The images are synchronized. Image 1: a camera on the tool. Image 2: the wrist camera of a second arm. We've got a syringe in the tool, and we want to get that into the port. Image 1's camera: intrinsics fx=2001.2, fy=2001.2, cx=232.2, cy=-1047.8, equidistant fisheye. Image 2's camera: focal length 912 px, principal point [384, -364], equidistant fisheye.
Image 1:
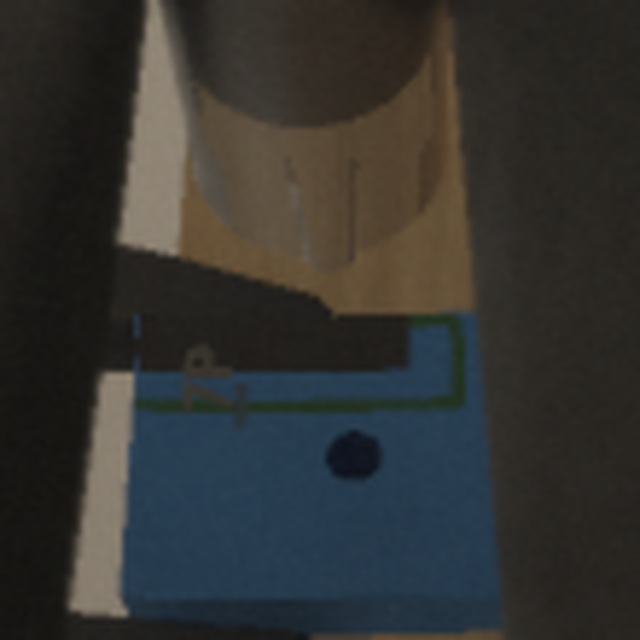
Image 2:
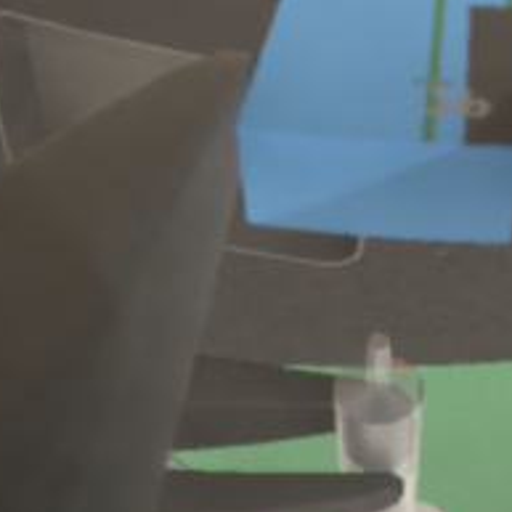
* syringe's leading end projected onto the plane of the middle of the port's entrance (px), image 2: [379, 121]
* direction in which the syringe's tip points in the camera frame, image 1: [0.07, 0.87, 0.48]
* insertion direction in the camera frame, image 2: [0.01, -0.98, -0.22]

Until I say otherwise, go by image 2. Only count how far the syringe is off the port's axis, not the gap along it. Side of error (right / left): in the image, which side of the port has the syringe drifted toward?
Left

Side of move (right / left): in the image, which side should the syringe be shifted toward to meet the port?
Right
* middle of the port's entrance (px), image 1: [354, 456]
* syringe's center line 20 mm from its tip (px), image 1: [317, 125]
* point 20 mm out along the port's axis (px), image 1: [347, 387]
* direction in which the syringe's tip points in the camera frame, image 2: [0.01, -0.98, -0.22]

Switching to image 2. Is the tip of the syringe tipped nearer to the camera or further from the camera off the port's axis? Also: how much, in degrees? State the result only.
0°
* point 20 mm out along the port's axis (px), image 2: [390, 219]
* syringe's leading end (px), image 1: [330, 251]
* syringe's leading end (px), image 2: [379, 341]
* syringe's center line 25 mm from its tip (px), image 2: [378, 409]
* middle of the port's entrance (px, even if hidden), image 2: [392, 121]
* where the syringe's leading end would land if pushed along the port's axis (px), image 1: [352, 471]

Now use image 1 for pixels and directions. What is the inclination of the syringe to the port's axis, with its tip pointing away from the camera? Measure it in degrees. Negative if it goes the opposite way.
0
